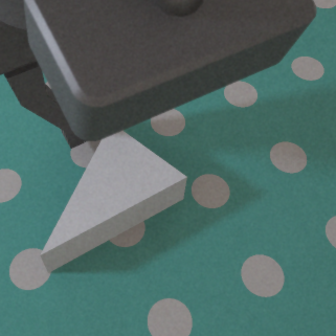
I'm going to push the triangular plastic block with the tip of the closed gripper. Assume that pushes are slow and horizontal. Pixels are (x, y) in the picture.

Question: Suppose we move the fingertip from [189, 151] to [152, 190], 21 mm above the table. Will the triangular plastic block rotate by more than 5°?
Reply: Yes
